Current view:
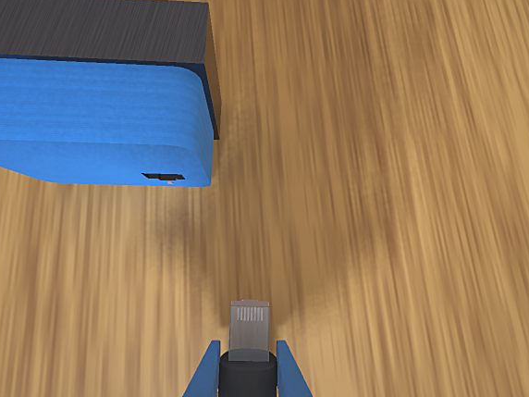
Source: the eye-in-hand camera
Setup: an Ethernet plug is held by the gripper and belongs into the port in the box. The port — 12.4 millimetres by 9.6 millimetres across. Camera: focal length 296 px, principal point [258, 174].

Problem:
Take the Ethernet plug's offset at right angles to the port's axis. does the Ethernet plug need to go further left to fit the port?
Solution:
yes
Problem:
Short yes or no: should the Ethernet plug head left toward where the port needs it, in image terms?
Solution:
Yes
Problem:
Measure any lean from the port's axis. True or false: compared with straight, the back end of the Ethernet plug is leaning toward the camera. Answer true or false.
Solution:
false
